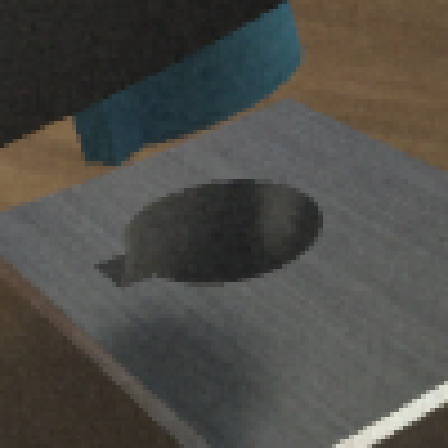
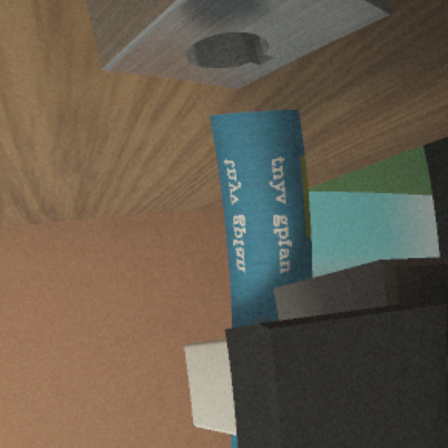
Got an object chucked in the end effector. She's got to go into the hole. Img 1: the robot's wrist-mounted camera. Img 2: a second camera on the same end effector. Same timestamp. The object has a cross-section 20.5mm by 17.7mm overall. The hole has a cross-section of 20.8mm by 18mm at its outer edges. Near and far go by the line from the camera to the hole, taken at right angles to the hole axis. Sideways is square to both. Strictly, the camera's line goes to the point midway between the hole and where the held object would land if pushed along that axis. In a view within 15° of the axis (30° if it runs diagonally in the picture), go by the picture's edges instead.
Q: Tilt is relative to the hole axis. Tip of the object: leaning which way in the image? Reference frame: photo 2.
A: Right

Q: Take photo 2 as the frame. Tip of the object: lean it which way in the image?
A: Left

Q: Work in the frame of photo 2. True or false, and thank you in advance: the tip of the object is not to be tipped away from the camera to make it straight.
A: False

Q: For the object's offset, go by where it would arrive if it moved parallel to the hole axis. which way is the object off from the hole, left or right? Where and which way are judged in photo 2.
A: right

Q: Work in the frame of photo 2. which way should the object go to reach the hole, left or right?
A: left

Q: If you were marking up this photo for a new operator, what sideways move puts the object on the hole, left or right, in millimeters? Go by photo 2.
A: Left, 2 mm

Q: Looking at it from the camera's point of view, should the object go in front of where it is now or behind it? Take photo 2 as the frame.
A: front
